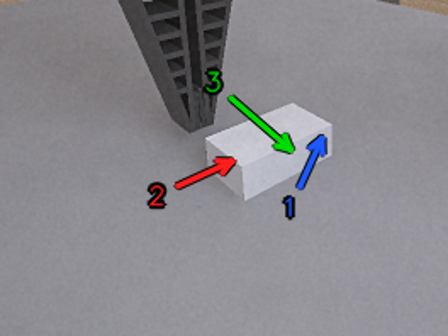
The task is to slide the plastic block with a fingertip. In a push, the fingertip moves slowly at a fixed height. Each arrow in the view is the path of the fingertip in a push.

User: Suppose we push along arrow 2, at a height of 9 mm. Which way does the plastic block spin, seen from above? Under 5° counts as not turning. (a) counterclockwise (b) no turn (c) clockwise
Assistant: b

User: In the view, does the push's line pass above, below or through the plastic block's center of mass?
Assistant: Through it

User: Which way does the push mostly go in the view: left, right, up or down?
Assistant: right

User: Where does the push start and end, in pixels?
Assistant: From (177, 186) to (232, 161)
